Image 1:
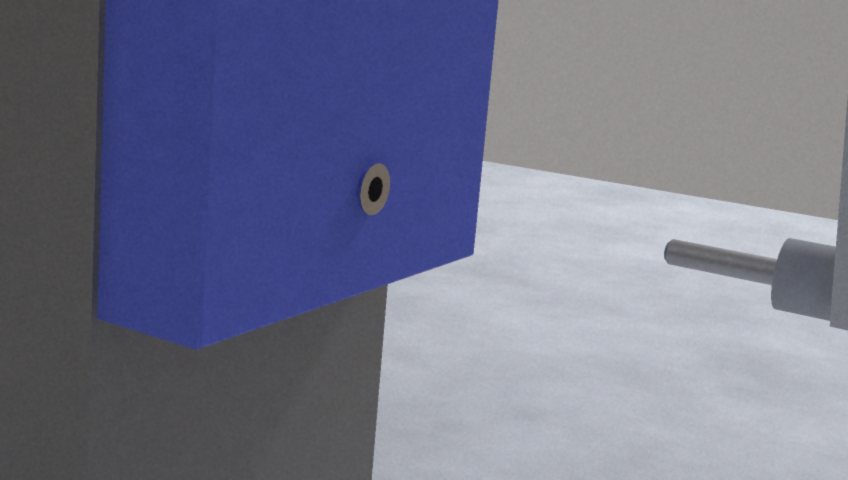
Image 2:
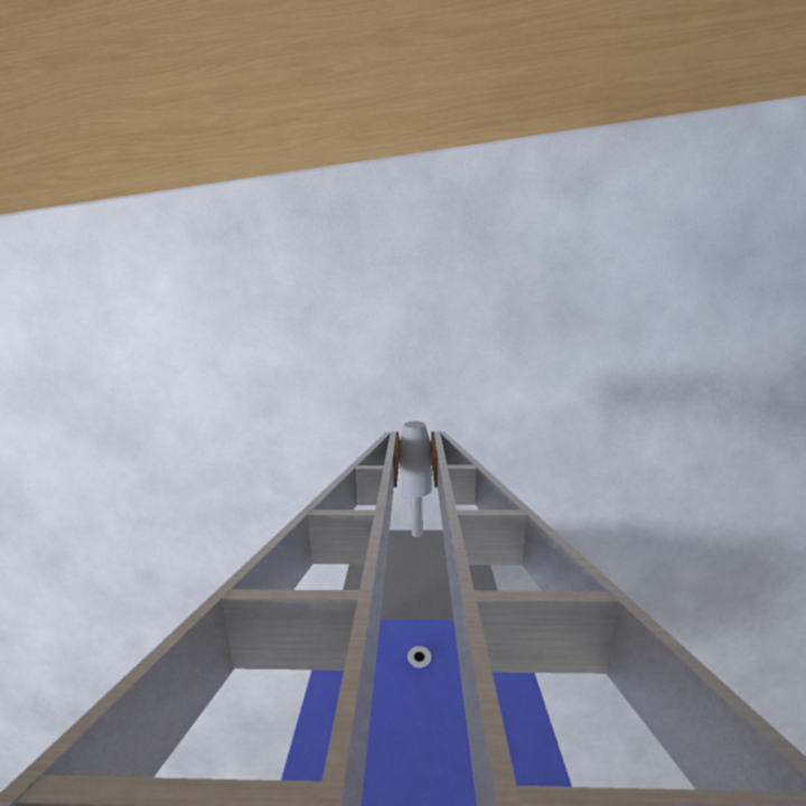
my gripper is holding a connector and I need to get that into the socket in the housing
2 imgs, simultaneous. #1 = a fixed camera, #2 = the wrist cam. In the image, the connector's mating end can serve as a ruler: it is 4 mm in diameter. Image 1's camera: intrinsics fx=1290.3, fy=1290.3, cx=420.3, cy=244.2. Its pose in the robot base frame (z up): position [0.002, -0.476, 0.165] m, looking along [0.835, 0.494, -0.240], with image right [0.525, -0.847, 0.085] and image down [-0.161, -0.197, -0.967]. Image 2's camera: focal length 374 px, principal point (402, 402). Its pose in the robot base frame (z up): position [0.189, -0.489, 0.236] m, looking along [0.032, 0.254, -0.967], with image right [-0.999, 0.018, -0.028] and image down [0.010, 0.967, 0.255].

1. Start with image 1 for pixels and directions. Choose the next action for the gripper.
It's lined up and straight, so slide it straight in.
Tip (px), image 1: (667, 250)
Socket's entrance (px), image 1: (375, 189)
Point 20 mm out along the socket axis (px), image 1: (474, 210)
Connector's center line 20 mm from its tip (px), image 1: (796, 276)
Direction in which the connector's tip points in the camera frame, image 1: [-0.86, -0.19, 0.48]
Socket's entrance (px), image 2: (419, 656)
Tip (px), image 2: (417, 535)
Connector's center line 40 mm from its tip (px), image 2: (414, 428)
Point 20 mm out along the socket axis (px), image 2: (418, 614)
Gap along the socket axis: 54.3 mm
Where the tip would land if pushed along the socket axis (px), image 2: (418, 656)
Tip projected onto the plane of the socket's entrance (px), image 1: (376, 189)
